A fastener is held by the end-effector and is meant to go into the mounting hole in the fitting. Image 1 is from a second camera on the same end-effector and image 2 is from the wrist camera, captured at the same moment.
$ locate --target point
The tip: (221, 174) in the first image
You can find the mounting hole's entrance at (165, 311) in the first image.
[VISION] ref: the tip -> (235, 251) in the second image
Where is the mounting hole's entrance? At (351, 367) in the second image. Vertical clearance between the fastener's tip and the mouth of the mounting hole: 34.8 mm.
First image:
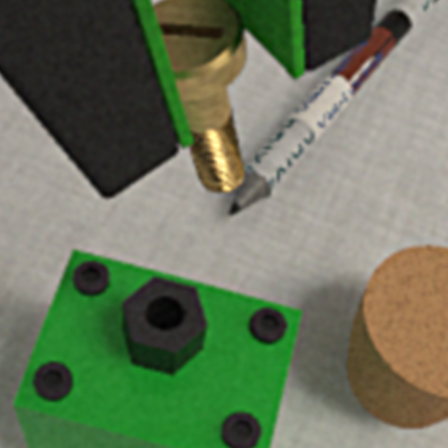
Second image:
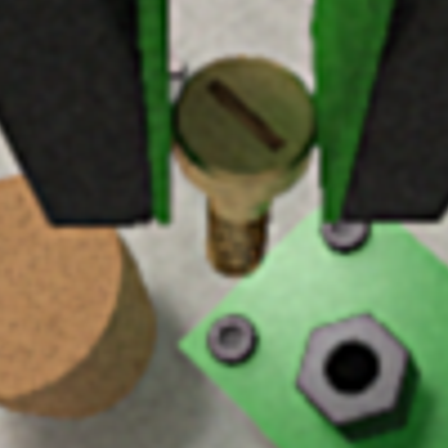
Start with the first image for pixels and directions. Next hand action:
Swing the fastener's upper end 13 degrees right and 10 degrees away from the camera, pivoting on its tip. Move the fastener 0.0049 m left and 0.0017 m toward the camera. Then push it straight in.
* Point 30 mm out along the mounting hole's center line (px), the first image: (178, 201)
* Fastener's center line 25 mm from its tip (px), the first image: (190, 52)
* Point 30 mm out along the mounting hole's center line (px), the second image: (296, 281)
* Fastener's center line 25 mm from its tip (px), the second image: (243, 136)
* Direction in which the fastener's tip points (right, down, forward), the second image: [0.02, 0.28, 0.96]
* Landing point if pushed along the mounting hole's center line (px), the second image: (311, 356)
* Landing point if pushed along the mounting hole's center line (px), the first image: (195, 306)
